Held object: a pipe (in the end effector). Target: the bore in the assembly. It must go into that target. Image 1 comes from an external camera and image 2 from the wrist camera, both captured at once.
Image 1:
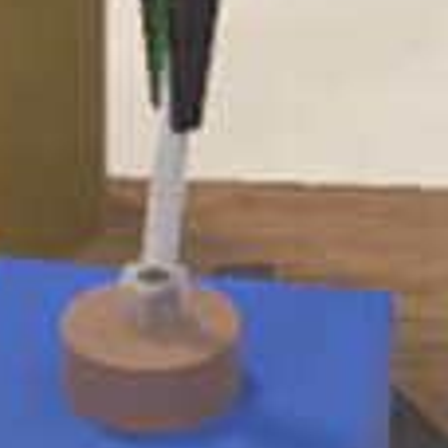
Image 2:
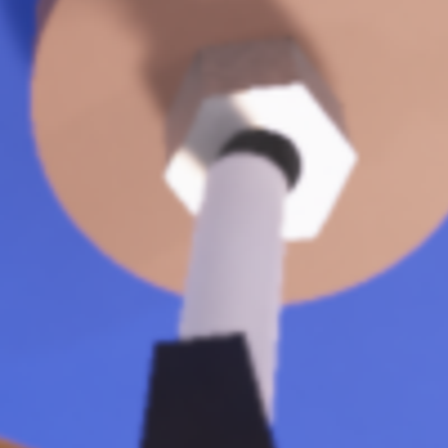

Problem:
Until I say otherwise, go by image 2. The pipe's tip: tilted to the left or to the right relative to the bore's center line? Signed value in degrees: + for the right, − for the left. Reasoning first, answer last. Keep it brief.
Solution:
Tip at (243, 193)
10 mm back along its center line: (236, 262)
If it were straight, that would be at (252, 254)
The difference has a component of 17.5 px to the left
At about 14.3 px/mm, that's 17.5 / 14.3 = 1.2 mm
Its tail end leans asin(1.2 / 10) = 7° that way, so its tip points to the right
Answer: 7
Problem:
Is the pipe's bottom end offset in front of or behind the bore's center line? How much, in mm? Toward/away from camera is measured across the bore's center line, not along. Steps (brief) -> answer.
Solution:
Image 2: tip at (243, 193), bore at (260, 167)
Image 1: tip at (160, 257), bore at (153, 275)
Let g be the gap along the axis, d the offset away from image 2's camera, and s the offset to the right in image 2
s ≈ -1.5 mm
In image 2 it looks 1.7 mm out along the axis: 0.43 g + 0.9 d + 0.01 s = 1.7
In image 1 it looks 3.7 mm out along the axis: 0.87 g + 0.46 d - 0.18 s = 3.7
Solving: g = 3.9 mm, d = 0.0 mm
Answer: 0.0 mm
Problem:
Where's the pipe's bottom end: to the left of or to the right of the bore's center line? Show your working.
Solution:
Tip at (243, 193), bore at (260, 167)
Gap along the axis ≈ 3.9 mm
Pushed straight in, it lands at (240, 170)
Its miss has a component of 20.1 px to the left
Scale that way ≈ 13.29 px/mm
Offset = 20.1 / 13.29 = 1.5 mm
Answer: left
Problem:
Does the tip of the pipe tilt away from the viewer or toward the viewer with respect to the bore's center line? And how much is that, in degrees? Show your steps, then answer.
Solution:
If it were straight, the pipe would be seen about 26° from end-on
It's seen about 29° from end-on
Its tail end leans 29 - 26 = 3° away from the viewer, so its tip points toward the viewer
Answer: toward, 3 deg
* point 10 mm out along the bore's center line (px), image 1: (153, 232)
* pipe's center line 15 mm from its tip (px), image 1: (167, 188)
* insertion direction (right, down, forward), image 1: [-0.03, 0.93, 0.36]
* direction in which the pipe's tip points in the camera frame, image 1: [-0.12, 0.96, 0.27]
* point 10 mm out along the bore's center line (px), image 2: (270, 226)
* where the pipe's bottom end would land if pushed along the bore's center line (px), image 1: (160, 274)
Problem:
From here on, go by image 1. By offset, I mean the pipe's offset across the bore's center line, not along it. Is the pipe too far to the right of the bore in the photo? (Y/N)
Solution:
Y
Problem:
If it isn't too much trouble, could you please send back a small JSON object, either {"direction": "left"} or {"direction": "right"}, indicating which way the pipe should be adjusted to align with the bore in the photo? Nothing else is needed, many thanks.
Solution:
{"direction": "left"}
